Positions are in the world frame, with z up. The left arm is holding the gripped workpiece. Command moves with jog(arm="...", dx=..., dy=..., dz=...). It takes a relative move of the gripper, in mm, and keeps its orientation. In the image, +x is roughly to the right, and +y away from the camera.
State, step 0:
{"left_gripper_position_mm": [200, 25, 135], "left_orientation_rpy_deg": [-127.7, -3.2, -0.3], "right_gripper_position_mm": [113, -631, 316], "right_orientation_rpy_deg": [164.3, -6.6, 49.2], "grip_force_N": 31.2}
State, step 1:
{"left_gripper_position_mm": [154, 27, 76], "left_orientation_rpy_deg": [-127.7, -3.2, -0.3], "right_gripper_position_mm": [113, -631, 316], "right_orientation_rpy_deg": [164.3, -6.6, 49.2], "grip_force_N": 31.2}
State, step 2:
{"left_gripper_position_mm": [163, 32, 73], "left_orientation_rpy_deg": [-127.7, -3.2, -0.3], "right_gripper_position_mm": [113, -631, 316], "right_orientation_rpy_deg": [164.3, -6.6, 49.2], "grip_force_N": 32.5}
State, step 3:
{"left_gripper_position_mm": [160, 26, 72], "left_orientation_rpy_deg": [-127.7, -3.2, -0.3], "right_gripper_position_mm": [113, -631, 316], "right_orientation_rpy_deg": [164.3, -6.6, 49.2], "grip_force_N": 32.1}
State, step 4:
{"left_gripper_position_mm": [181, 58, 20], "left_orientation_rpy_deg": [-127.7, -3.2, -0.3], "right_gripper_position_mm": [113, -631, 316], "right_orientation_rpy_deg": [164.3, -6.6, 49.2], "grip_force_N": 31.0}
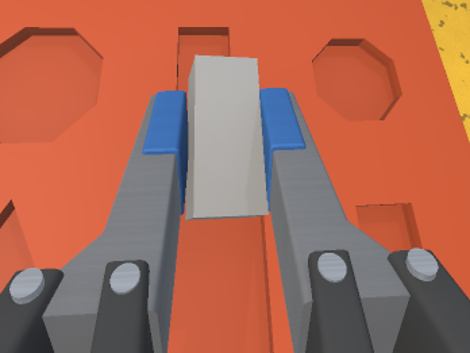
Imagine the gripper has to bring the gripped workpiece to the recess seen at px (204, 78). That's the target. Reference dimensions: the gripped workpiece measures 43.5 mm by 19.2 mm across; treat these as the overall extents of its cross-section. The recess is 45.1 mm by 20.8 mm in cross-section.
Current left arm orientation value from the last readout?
[-127.7, -3.2, -0.3]
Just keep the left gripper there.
jog(arm="left", dx=0, dy=0, dz=0)
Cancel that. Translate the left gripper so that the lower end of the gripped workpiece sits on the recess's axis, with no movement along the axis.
jog(arm="left", dx=-4, dy=26, dz=0)
